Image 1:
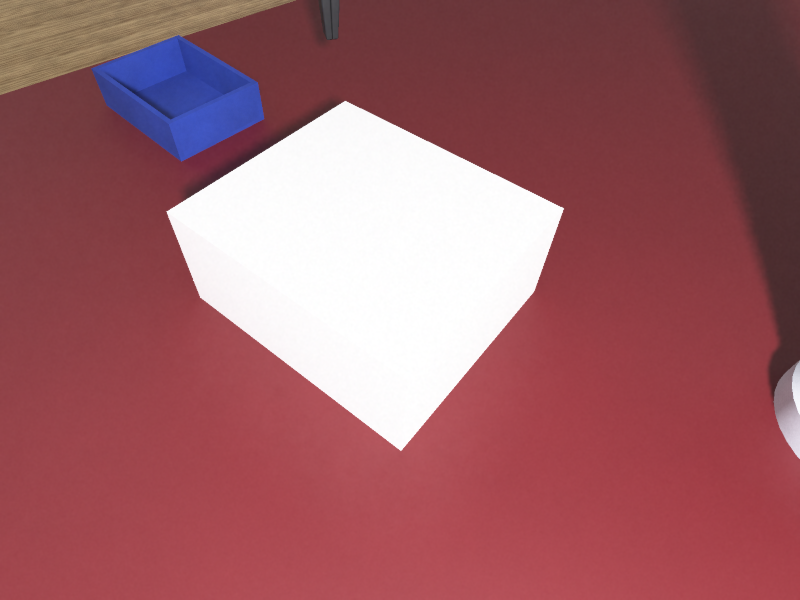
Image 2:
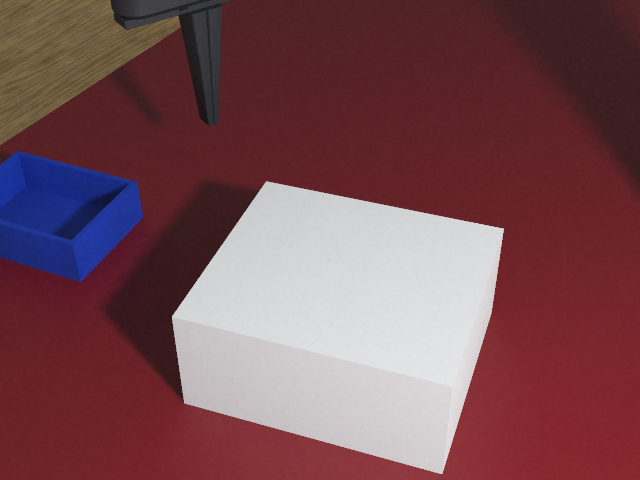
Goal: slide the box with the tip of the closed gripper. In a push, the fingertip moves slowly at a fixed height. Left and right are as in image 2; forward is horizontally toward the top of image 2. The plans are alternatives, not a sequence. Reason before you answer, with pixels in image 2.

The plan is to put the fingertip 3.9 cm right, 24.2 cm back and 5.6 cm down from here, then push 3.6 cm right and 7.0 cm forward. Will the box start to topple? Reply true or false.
Center of mass: [346, 314]
Path: [247, 434] to [312, 345]
The push is 1.1 cm up, and the edge of the base is 7.2 cm past the center of mass.
Tipping takes table friction over about 6.5, and most tables have less.
Answer: false

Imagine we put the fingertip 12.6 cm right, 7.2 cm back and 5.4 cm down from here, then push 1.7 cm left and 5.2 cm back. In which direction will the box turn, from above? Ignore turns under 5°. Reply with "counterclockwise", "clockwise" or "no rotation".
Center of mass: [346, 314]
Path: [387, 241] to [365, 290]
Looking along the push, its line passes 0.2 cm right of the center of mass.
That leaves almost no lever to turn it.
Answer: no rotation

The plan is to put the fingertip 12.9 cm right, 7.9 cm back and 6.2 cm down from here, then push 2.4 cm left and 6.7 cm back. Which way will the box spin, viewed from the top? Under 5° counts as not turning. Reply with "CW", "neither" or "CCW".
Center of mass: [346, 314]
Path: [390, 255] to [359, 322]
Looking along the push, its line passes 0.1 cm left of the center of mass.
That leaves almost no lever to turn it.
Answer: neither
